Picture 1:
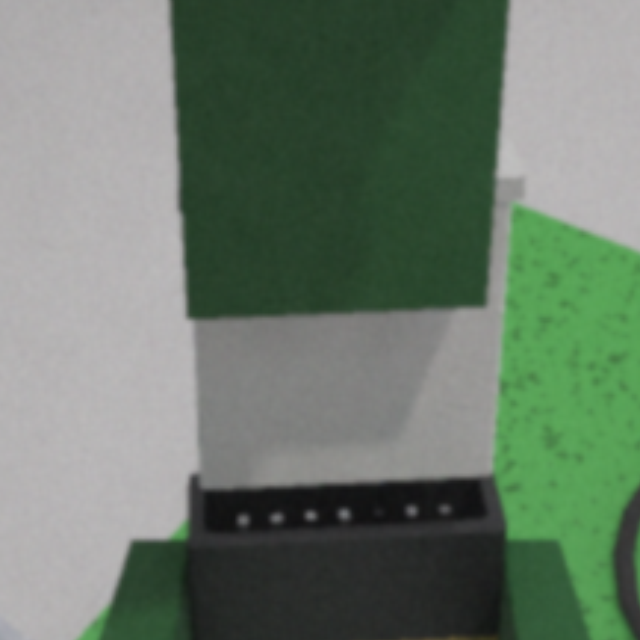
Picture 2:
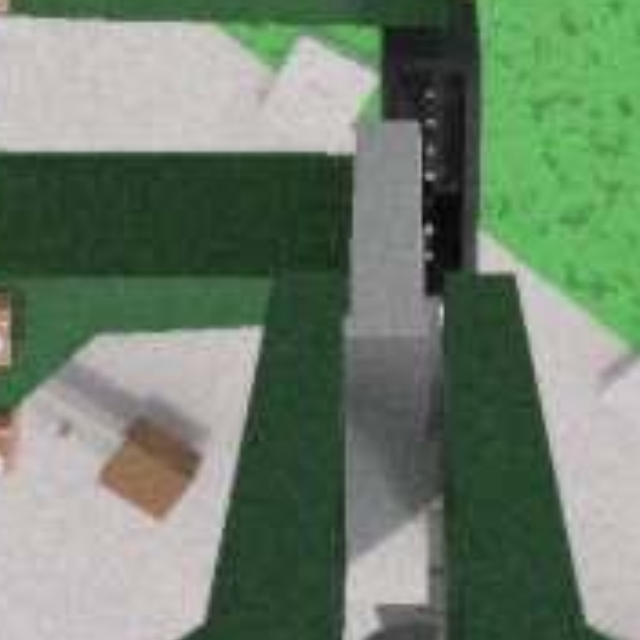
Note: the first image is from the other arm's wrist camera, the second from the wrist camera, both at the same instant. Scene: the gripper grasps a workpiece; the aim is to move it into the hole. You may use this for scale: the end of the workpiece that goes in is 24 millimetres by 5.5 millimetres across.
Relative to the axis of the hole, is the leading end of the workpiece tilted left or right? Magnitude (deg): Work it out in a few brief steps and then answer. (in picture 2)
Leading end at x=388, y=233
20 mm back along its center line: x=387, y=392
If it were straight, that would be at x=387, y=392
The difference has a component of 0.4 px left
At about 12.89 px/mm, that's 0.4 / 12.89 = 0.0 mm
Its back end leans asin(0.0 / 20) = 0° that way
Answer: 0°
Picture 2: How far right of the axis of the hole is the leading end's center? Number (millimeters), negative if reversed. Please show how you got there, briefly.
Leading end at x=388, y=233, hole at x=430, y=186
Gap along the axis ≈ 7.7 mm
Pushed straight in, it lands at x=389, y=182
Its miss has a component of 41.1 px left
Scale that way ≈ 10.8 px/mm
Offset = 41.1 / 10.8 = 3.8 mm
Answer: -3.8
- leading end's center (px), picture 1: x=344, y=462
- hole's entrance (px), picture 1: x=344, y=501
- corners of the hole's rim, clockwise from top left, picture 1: x=204, y=483, x=477, y=469, x=489, y=519, x=203, y=534
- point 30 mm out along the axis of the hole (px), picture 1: x=348, y=207
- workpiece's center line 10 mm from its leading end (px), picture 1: x=346, y=364
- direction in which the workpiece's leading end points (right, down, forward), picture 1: [-0.01, 0.90, 0.43]
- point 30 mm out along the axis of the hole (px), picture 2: x=437, y=417
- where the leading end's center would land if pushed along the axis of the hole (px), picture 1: x=344, y=532
